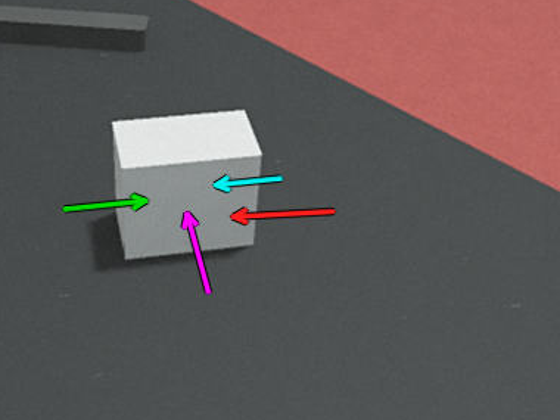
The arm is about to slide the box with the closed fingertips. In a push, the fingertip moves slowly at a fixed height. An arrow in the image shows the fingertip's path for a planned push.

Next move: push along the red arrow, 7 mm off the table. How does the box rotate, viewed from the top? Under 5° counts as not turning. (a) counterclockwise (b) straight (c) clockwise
b
